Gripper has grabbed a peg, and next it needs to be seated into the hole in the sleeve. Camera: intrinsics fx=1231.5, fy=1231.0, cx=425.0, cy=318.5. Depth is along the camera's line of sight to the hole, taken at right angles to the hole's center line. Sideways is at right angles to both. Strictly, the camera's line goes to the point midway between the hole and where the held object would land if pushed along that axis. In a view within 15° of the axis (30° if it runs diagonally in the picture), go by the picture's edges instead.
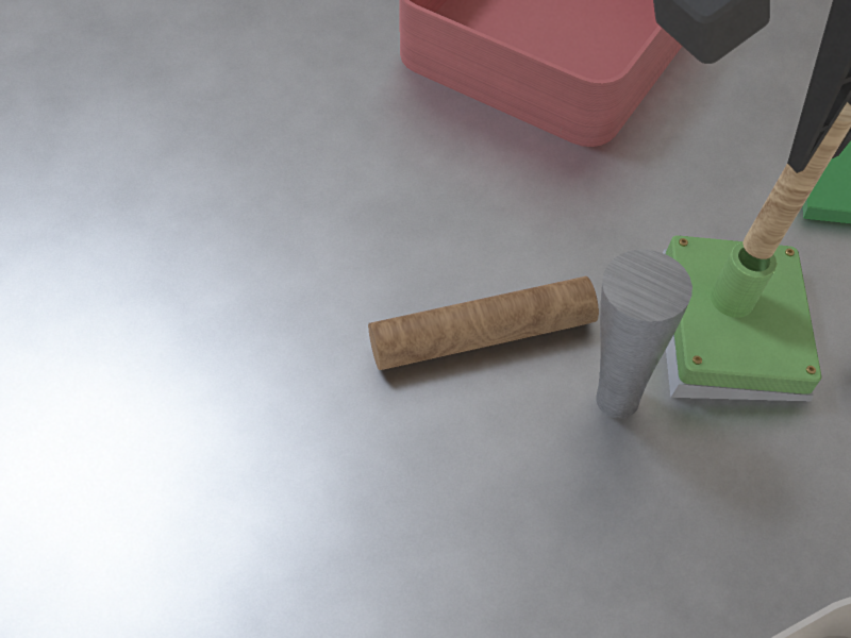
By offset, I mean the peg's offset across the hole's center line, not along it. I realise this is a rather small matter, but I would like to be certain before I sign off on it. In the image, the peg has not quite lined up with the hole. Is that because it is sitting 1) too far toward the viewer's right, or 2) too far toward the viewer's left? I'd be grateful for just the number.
2
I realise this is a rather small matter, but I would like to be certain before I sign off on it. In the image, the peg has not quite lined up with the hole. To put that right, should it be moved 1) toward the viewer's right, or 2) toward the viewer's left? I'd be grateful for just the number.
1
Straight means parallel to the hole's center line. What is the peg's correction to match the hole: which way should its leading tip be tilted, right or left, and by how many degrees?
Right, 1.6 degrees
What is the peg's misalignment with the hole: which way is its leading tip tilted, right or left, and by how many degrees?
Left, 1.6 degrees
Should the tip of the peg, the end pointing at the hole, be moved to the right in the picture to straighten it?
Yes
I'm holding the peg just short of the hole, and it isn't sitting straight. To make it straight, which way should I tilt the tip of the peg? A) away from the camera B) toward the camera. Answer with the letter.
A
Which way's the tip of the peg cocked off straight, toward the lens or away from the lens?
Toward
